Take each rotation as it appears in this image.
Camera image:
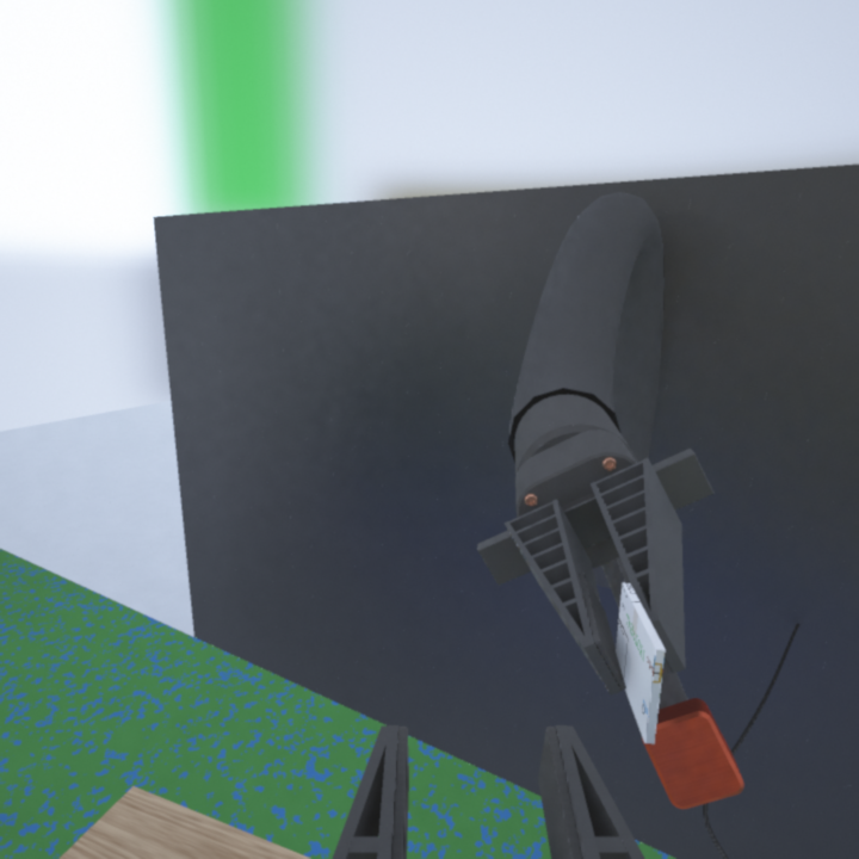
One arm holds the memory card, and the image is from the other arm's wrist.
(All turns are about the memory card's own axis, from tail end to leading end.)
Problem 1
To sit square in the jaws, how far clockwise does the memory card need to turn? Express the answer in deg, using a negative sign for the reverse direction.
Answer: -31

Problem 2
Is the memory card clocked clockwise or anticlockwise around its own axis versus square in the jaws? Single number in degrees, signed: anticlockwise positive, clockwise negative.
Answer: -31

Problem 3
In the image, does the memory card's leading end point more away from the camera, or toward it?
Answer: Toward
